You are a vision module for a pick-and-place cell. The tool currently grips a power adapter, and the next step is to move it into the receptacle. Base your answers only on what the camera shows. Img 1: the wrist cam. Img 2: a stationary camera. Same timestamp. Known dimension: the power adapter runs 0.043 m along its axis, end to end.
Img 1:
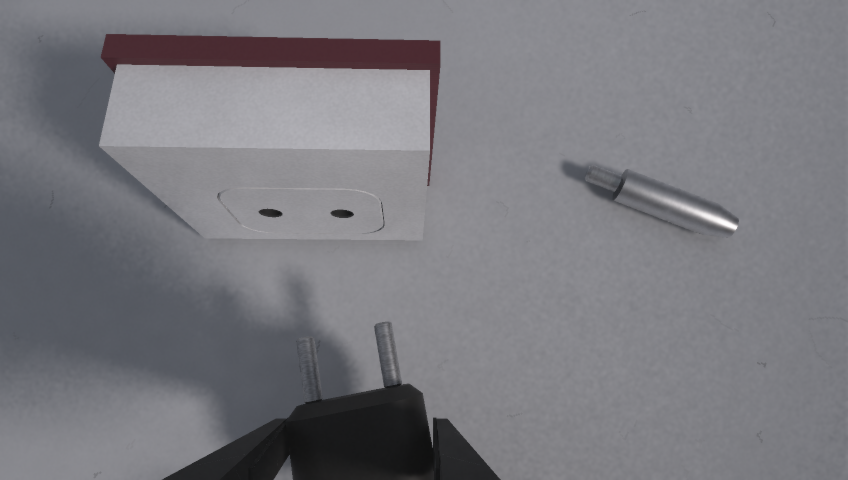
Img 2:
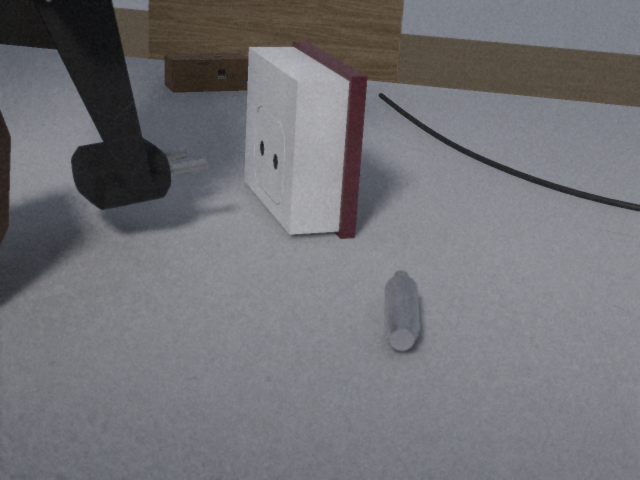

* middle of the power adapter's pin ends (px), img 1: [343, 330]
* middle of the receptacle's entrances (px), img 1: [306, 213]
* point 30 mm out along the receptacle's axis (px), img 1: [297, 325]
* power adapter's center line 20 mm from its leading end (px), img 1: [356, 415]
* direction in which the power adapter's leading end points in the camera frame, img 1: [-0.19, -0.96, 0.22]
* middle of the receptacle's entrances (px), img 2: [268, 154]
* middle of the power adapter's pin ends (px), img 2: [196, 157]
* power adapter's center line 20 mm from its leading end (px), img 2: [145, 167]
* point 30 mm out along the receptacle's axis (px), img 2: [193, 157]
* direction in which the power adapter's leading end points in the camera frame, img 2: [0.87, -0.21, 0.45]
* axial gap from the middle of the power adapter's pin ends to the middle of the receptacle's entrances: 31.6 mm
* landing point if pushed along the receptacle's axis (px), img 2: [277, 154]
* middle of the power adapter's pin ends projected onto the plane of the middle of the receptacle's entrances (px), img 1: [349, 209]

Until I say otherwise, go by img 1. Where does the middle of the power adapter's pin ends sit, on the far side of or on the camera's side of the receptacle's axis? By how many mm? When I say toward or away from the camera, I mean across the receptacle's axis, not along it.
5.3 mm to the camera's side

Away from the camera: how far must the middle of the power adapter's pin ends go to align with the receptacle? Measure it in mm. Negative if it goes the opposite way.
5.3

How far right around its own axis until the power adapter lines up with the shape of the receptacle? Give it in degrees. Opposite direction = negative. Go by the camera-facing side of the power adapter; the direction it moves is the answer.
1.7

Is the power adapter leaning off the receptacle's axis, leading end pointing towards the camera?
yes

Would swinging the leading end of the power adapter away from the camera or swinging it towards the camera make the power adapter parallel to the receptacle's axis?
away

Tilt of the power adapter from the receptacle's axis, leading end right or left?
left

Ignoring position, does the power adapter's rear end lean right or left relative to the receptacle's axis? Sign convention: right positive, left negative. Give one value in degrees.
11.7
